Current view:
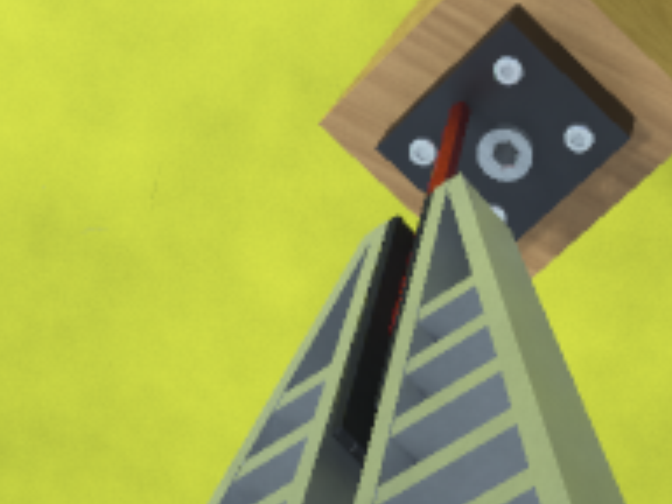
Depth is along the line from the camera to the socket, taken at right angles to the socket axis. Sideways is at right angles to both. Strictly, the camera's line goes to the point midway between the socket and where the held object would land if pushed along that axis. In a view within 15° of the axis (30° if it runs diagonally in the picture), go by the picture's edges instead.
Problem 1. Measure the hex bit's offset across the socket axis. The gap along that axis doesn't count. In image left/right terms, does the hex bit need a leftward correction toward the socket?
No
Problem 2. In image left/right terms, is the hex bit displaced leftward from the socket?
Yes
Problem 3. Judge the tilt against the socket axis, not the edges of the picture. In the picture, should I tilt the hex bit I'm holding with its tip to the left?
No
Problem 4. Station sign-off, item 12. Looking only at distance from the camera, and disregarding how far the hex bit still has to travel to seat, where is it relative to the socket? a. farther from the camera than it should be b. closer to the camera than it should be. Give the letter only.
b
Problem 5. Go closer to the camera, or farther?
Farther.
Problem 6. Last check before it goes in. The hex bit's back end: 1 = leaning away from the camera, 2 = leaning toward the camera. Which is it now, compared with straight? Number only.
2
